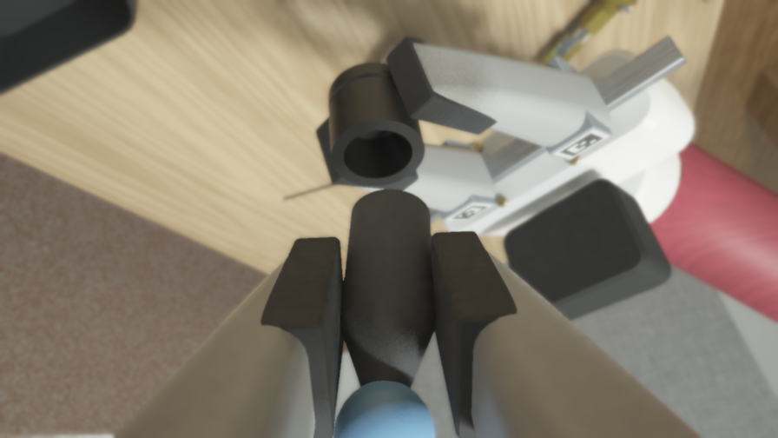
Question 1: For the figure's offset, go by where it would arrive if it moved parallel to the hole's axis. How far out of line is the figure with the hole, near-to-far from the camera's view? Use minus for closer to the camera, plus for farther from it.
-6 mm

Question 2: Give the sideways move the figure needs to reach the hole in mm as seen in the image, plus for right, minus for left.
-1 mm

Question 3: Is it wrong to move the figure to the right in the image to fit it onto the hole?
Yes

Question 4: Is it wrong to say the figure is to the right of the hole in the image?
No

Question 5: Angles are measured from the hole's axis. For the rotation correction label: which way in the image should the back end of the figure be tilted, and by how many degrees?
Right, 7°

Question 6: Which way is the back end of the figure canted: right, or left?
It's canted left.

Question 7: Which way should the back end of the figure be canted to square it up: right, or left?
It should be canted right.

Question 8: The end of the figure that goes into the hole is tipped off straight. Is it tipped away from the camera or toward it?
away

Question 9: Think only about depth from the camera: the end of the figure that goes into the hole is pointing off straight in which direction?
Away from the camera
